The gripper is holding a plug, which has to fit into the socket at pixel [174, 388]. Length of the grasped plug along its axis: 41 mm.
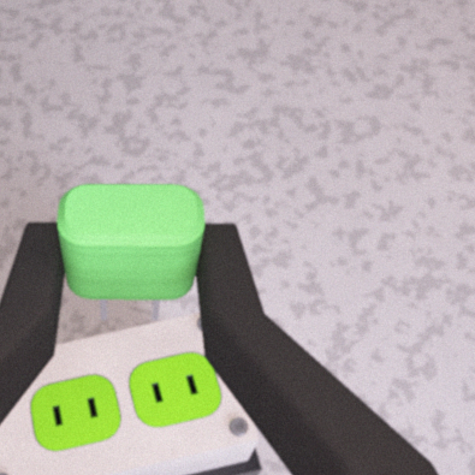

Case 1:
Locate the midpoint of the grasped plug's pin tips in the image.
(129, 310)
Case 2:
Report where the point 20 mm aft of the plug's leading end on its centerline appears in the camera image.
(130, 267)
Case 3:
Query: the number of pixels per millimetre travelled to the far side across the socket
2.7
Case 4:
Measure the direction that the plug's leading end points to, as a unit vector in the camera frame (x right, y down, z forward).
[0.03, 0.49, 0.87]
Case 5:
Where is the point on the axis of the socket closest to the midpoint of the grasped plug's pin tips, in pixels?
(179, 296)
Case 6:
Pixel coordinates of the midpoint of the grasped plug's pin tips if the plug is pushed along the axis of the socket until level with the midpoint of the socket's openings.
(138, 398)
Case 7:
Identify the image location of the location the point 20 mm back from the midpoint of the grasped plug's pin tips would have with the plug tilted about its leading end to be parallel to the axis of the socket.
(125, 271)
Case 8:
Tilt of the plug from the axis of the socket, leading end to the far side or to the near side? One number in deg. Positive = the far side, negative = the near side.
-2
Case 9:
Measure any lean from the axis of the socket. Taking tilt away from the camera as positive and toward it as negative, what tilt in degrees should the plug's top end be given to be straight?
-2°
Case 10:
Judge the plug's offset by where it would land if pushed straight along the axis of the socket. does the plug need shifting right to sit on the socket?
yes
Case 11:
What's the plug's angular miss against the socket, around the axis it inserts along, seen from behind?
14 degrees clockwise
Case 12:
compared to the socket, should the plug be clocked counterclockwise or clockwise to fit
counterclockwise
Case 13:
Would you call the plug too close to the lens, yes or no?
Yes
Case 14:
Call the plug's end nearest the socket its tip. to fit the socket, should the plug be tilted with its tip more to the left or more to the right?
right
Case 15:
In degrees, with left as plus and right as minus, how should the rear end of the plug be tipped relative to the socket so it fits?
+3°
